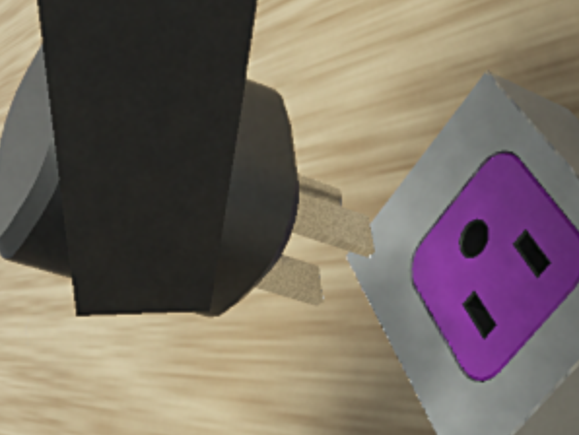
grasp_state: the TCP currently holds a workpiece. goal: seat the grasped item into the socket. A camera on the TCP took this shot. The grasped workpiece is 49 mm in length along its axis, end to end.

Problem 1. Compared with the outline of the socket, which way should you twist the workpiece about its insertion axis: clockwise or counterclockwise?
Twist it counterclockwise.
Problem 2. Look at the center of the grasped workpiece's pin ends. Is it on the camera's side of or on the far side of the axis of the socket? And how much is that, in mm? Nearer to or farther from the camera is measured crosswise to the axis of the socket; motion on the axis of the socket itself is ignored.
Far side, 3 mm
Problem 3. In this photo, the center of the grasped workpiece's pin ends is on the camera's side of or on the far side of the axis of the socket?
Far side
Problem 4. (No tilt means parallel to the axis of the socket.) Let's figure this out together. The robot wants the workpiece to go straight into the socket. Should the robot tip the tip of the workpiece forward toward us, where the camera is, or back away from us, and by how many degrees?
Back away from us, 4.5 degrees.
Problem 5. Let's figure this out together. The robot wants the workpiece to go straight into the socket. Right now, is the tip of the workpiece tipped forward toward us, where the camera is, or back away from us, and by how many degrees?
Forward toward us, 4.5 degrees.
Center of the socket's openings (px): [489, 262]
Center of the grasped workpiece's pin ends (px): [340, 234]
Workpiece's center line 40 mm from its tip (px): [87, 150]
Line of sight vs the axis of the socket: 47.6 degrees
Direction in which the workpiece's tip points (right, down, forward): [0.88, 0.30, 0.36]
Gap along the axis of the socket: 26 mm
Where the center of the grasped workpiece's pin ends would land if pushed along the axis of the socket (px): [469, 280]
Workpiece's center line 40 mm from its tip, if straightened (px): [96, 147]
